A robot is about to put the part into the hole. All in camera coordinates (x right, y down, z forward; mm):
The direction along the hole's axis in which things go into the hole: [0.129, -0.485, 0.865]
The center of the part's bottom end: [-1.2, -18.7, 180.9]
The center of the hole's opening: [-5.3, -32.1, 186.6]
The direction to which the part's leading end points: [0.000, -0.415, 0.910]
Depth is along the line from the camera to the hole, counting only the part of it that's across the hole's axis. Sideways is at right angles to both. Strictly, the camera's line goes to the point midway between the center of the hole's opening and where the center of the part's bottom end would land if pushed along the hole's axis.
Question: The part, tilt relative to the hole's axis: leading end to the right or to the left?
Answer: Left
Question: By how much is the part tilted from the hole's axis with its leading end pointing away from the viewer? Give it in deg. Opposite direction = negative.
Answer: 7
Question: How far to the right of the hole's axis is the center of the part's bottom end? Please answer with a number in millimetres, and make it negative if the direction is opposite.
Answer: 8.3
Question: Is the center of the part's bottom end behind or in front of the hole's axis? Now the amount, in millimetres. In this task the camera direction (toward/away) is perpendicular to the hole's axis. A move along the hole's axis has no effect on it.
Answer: 6.4 mm behind
